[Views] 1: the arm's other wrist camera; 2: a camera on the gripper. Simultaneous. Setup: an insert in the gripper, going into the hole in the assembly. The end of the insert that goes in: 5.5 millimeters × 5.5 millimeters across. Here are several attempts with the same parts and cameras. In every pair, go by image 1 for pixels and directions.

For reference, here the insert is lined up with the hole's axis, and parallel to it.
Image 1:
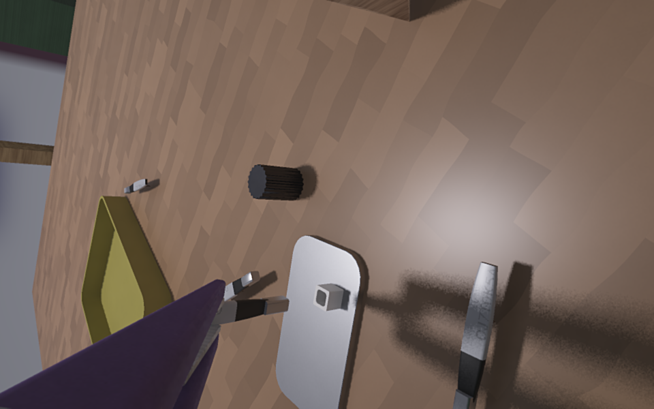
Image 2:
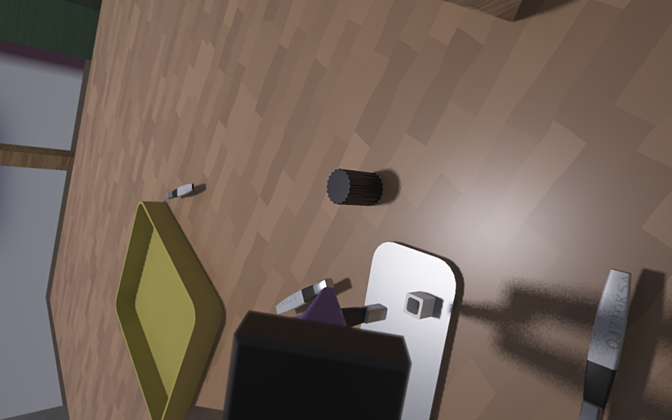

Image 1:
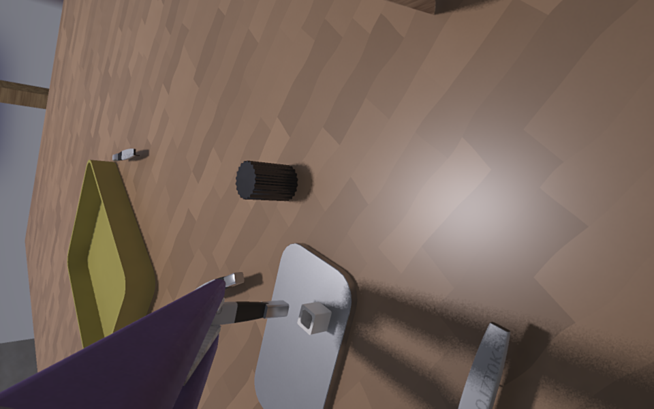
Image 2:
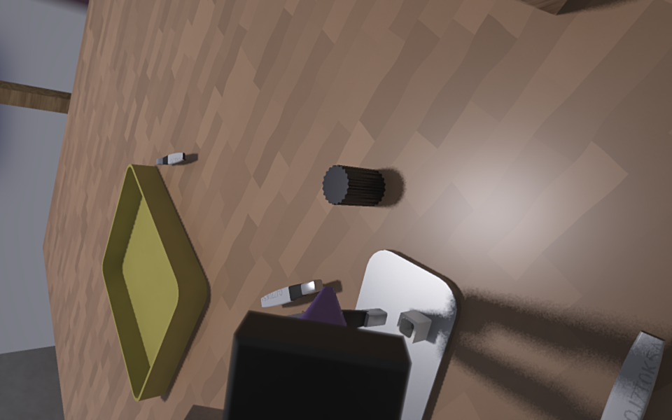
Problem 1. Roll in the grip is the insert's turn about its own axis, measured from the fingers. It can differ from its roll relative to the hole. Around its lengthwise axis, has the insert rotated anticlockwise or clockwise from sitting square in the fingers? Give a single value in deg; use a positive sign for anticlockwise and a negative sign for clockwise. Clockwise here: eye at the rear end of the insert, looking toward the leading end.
0
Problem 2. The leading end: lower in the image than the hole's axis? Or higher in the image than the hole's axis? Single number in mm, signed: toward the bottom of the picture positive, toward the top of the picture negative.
-5.7
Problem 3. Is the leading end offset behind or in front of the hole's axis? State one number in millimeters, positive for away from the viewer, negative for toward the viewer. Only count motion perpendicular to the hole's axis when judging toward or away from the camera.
8.2
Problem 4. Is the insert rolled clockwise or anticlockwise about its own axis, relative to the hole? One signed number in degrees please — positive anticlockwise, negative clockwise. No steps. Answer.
7
